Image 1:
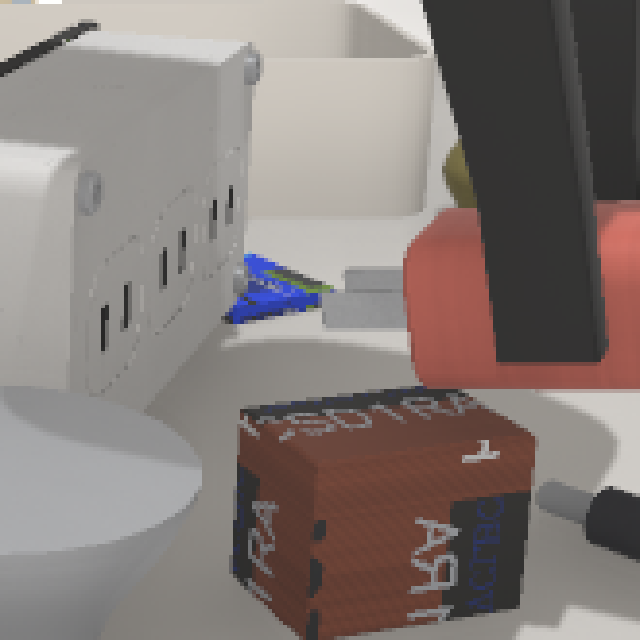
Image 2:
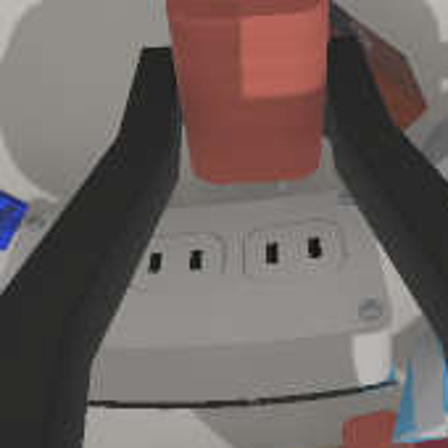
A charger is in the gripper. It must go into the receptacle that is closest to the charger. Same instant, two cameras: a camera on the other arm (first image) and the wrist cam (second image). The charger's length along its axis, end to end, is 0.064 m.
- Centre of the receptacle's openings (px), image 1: (115, 316)
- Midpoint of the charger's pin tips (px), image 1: (334, 299)
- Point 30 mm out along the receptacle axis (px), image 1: (290, 340)
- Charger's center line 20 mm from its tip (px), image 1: (456, 296)
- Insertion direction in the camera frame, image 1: [-0.91, -0.12, 0.40]
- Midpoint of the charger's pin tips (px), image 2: (257, 184)
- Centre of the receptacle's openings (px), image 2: (293, 250)
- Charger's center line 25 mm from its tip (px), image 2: (253, 120)
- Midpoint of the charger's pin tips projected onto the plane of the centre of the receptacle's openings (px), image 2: (275, 268)
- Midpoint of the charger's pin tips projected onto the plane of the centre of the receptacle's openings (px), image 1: (126, 272)
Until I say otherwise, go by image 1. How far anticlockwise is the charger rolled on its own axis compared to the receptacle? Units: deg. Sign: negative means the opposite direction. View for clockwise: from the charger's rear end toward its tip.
1
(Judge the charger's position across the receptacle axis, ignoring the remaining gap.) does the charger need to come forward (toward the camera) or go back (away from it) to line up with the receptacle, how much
forward, 3 mm
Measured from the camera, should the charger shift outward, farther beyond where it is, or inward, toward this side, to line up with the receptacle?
Inward
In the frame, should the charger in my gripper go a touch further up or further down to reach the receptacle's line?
down
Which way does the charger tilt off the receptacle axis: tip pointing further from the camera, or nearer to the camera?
Further
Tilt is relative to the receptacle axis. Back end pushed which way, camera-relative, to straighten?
Away from the camera.
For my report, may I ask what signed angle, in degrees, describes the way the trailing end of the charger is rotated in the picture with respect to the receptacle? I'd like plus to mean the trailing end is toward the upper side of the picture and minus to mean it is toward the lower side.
+8°
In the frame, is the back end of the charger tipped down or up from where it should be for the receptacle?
up
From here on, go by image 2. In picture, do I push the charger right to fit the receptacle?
Yes
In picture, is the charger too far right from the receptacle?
No
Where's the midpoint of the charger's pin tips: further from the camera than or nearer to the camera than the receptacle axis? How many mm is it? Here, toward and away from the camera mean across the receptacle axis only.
6 mm nearer
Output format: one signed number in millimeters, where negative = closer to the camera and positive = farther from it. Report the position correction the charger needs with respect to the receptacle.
6
